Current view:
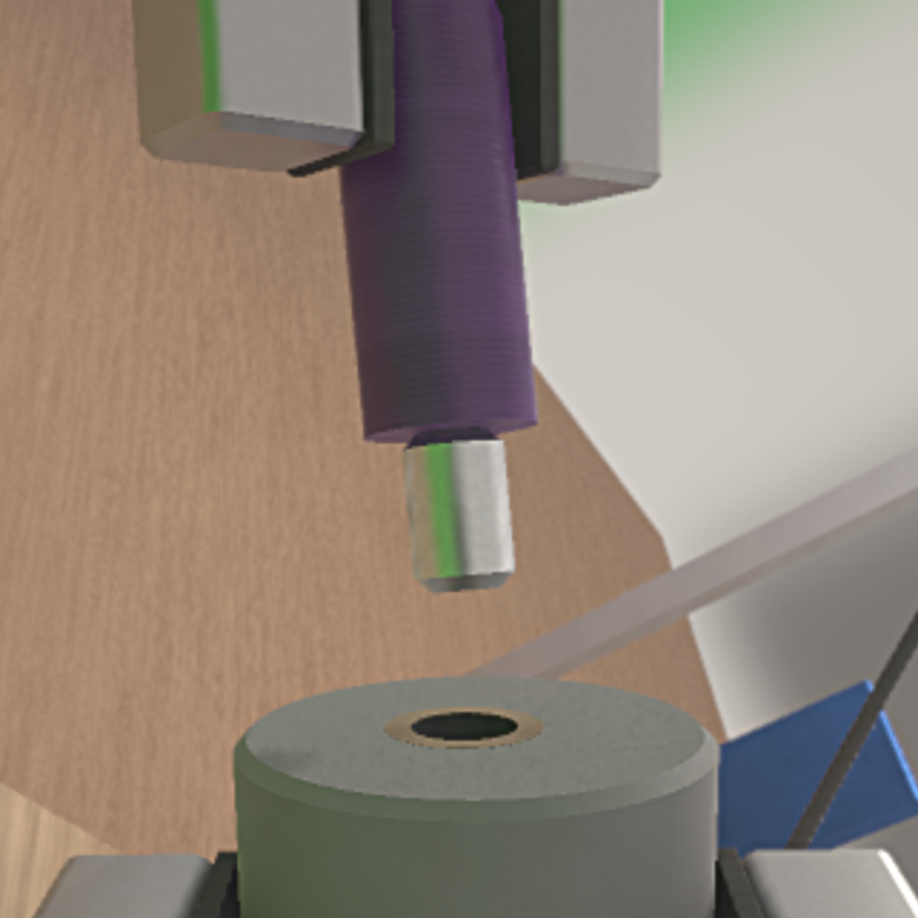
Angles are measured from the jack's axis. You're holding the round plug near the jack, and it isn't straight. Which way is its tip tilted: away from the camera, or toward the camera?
toward

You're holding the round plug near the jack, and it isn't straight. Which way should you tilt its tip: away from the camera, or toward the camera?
away

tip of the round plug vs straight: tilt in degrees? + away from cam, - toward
-8°

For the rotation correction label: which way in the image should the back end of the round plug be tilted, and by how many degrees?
Right, 5°

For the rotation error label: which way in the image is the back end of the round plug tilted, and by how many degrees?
Left, 5°

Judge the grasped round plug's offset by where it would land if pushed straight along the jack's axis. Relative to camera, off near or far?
Far

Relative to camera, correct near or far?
Near
